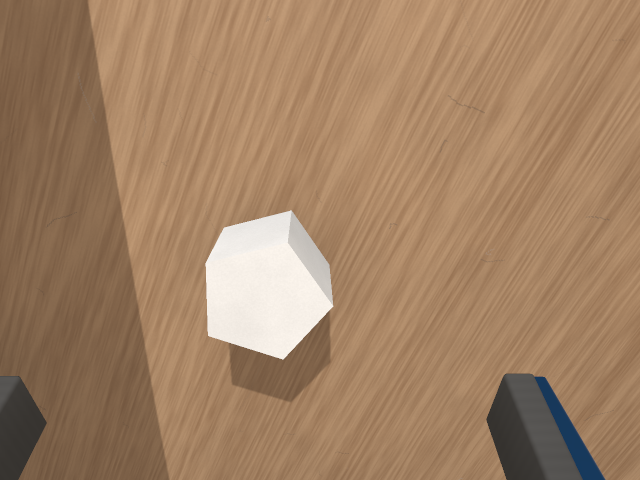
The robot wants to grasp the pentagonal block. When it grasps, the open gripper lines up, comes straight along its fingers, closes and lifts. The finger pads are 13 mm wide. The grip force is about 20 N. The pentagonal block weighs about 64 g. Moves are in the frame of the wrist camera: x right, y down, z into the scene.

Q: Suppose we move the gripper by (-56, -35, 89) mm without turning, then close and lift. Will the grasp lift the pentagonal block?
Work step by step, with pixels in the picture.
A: Open fingertips: (31, 233) and (268, 234)
Their height above the table: 27 mm
Way in: a finger hits the pentagonal block at (279, 273).
Answer: No

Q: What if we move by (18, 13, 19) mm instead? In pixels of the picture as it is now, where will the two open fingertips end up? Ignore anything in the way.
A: (159, 425) and (537, 422)

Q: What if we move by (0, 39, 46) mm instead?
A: (130, 475) and (436, 472)

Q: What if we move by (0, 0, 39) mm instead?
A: (120, 352) and (442, 351)
